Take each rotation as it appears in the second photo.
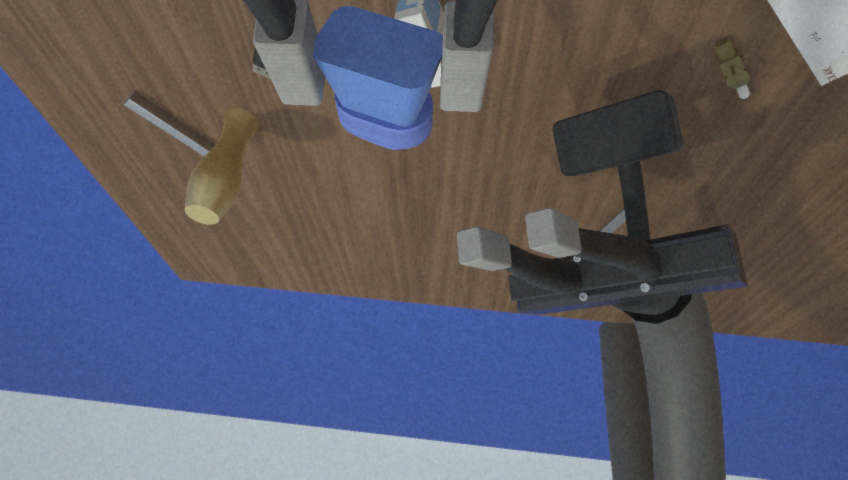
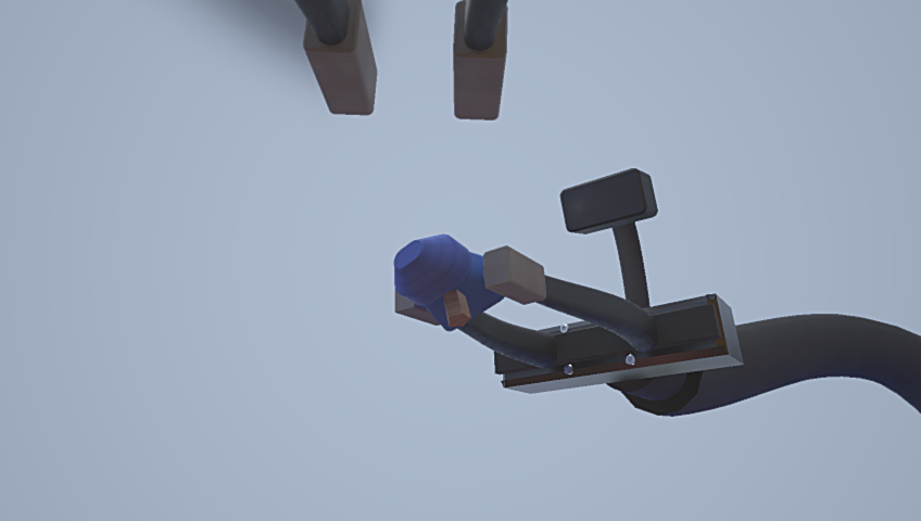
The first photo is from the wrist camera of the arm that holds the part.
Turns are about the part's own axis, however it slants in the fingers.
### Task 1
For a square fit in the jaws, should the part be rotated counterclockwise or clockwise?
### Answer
clockwise
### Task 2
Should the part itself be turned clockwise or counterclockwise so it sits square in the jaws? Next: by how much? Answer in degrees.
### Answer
clockwise, 19.3°
